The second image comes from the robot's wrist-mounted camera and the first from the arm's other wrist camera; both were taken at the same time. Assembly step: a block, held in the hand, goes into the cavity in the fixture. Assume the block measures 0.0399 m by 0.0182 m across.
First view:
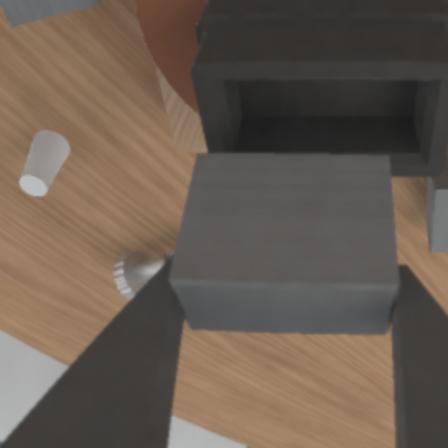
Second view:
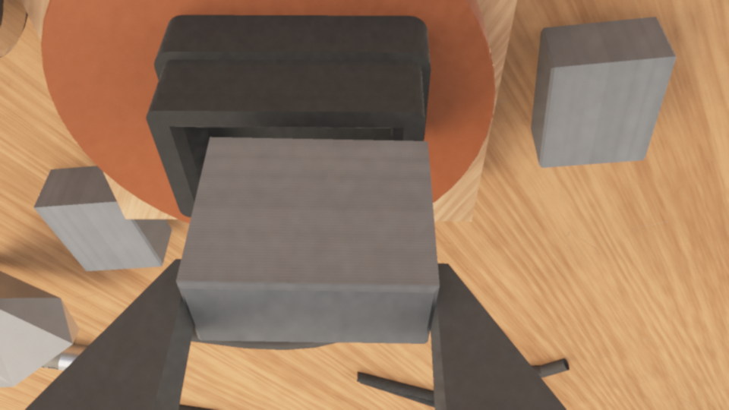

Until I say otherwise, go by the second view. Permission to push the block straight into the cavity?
No. Move the block 5.9 mm to the left and 10.1 mm further from the camera. Then push it straight in.
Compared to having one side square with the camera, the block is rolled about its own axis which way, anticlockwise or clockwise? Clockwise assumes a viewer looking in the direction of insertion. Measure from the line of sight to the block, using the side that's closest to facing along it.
Anticlockwise
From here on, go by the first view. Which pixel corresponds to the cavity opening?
(326, 124)
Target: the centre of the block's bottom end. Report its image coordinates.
(293, 181)
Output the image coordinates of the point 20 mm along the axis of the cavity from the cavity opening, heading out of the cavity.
(325, 193)
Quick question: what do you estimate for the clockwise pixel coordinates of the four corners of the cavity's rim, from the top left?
(222, 86), (430, 86), (420, 159), (234, 159)
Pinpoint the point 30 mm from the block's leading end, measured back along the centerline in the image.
(285, 300)
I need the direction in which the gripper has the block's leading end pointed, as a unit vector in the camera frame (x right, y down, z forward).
[0.01, -0.77, 0.64]
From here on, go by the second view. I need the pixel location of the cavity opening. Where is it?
(292, 170)
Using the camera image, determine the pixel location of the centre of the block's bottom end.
(321, 170)
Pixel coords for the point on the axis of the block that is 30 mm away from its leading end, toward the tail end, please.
(311, 303)
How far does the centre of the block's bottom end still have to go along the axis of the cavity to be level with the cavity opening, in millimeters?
8.4 mm
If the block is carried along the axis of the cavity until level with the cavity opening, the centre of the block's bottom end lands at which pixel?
(323, 139)
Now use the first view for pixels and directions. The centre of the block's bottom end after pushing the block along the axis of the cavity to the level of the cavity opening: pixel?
(295, 154)
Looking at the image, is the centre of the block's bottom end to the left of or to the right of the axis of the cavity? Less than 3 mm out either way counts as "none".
Left
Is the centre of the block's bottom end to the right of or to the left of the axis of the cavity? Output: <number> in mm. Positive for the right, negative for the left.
-6.6
